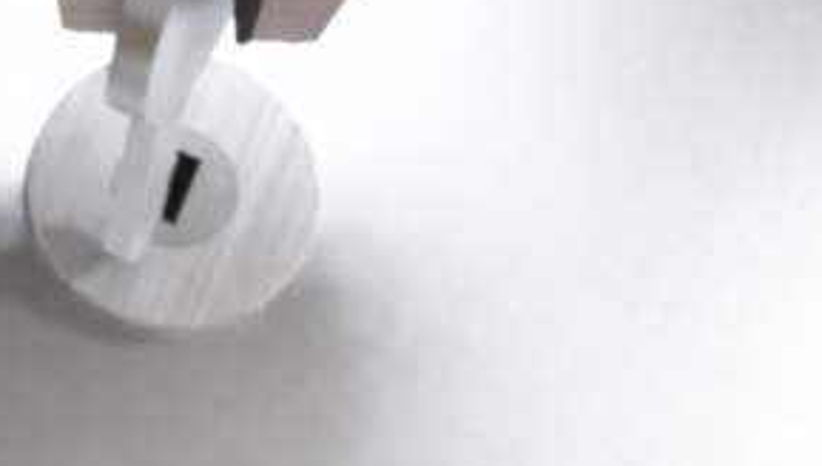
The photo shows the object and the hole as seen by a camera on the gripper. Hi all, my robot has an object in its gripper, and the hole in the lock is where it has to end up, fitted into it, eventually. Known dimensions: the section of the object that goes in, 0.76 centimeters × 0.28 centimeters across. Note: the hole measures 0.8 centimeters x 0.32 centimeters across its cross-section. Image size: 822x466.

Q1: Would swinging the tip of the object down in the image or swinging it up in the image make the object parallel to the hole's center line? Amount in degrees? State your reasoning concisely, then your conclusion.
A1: Tip at (129,249)
30 mm back along its center line: (180,23)
If it were straight, that would be at (213,133)
The difference has a component of 120.8 px up in the image
At about 11.22 px/mm, that's 120.8 / 11.22 = 10.8 mm
Its top leans asin(10.8 / 30) = 21° that way, so its tip points down in the image
=> up, 21°
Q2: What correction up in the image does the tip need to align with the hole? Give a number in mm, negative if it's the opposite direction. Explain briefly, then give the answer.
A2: Tip at (129,249), hole at (174,186)
Gap along the axis ≈ 1.8 mm
Pushed straight in, it lands at (125,255)
Its miss has a component of 68.9 px down in the image
Scale that way ≈ 9.09 px/mm
Offset = 68.9 / 9.09 = 7.6 mm
=> 7.6
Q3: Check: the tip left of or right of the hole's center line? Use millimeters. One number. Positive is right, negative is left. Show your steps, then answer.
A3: Tip at (129,249), hole at (174,186)
Gap along the axis ≈ 1.8 mm
Pushed straight in, it lands at (125,255)
Its miss has a component of 51.6 px left
Scale that way ≈ 9.42 px/mm
Offset = 51.6 / 9.42 = 5.5 mm
=> -5.5
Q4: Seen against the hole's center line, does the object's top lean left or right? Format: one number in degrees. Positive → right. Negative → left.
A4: -3
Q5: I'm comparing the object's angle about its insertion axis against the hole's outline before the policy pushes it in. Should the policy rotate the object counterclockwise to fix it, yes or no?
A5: Yes.
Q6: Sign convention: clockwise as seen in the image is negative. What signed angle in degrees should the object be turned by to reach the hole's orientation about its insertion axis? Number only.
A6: 12
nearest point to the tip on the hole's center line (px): (179,180)
